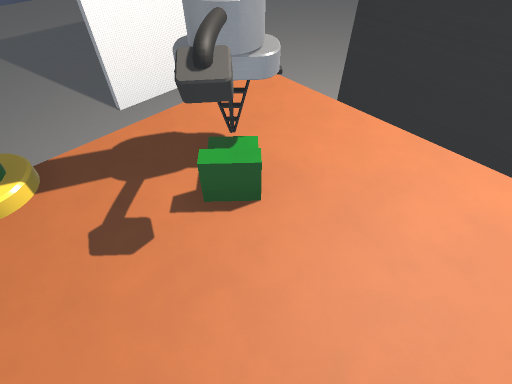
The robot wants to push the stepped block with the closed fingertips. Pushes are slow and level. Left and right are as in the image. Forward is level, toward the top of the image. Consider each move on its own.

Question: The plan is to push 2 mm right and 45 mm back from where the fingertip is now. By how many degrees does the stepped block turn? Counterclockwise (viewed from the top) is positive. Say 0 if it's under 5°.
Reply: 0

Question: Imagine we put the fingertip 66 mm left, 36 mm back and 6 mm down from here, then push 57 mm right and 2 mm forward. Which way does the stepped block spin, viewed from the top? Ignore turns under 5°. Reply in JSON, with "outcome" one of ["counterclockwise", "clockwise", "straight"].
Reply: {"outcome": "clockwise"}

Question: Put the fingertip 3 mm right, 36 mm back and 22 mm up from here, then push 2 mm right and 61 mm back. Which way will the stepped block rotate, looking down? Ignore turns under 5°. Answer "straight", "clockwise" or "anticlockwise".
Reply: straight

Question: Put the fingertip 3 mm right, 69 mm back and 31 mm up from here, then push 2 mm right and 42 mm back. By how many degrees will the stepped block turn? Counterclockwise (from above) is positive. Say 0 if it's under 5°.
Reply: 0

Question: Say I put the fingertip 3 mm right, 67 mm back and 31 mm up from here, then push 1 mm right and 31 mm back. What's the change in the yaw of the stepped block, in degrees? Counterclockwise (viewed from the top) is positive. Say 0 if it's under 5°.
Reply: 0

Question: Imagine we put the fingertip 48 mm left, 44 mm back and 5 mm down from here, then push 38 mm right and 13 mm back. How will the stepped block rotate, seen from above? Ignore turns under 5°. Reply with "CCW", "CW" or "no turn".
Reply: CW

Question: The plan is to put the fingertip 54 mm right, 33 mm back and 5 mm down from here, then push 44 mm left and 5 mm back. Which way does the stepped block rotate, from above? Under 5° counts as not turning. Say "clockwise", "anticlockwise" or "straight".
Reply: anticlockwise

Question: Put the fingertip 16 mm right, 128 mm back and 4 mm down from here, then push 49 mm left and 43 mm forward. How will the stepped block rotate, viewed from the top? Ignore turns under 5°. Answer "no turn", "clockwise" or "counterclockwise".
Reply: clockwise

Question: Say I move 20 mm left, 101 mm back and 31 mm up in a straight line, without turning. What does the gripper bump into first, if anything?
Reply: The stepped block
